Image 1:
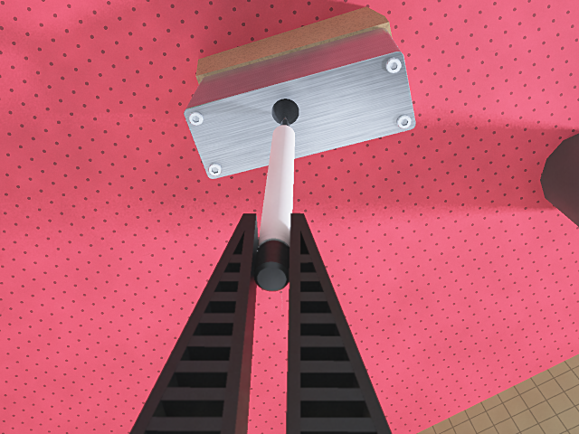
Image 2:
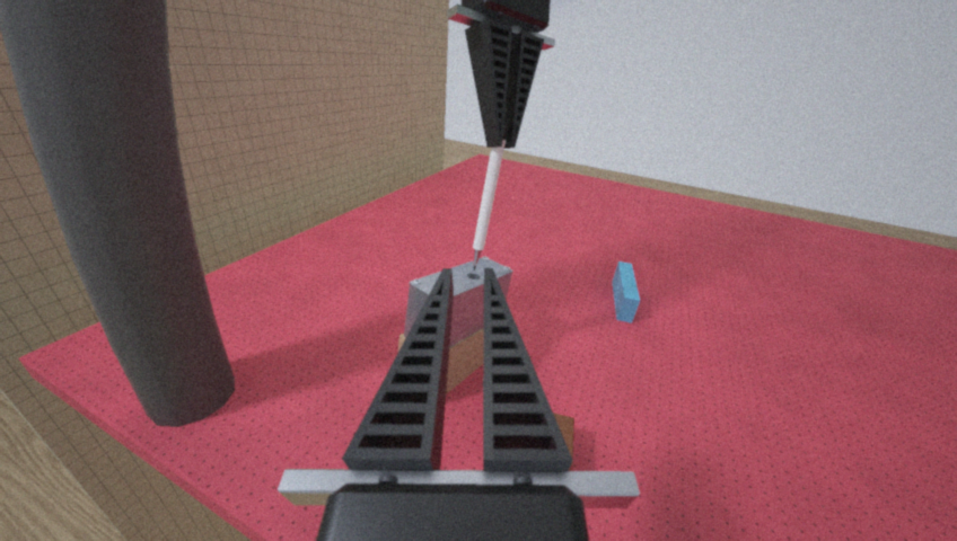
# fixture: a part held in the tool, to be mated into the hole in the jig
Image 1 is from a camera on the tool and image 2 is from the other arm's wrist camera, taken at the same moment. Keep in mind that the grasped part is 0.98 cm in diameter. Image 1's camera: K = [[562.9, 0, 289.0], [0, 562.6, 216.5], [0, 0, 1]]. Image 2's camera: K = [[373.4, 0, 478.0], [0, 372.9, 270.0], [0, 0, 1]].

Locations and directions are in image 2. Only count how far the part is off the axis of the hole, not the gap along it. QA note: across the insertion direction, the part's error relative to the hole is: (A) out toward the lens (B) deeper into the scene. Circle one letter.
B
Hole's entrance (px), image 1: [285, 112]
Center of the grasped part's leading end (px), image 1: [285, 118]
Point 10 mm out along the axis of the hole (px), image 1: [284, 119]
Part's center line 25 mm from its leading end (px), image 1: [283, 137]
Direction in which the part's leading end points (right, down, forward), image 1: [0.02, -0.48, 0.88]
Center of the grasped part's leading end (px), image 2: [474, 270]
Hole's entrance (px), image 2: [473, 276]
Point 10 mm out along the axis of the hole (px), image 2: [475, 266]
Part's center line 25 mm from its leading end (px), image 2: [478, 246]
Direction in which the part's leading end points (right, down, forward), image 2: [-0.18, 0.89, 0.42]
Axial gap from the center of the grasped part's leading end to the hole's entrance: 5.4 mm
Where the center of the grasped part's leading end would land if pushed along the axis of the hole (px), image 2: [473, 275]
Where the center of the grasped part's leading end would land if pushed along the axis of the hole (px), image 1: [285, 114]
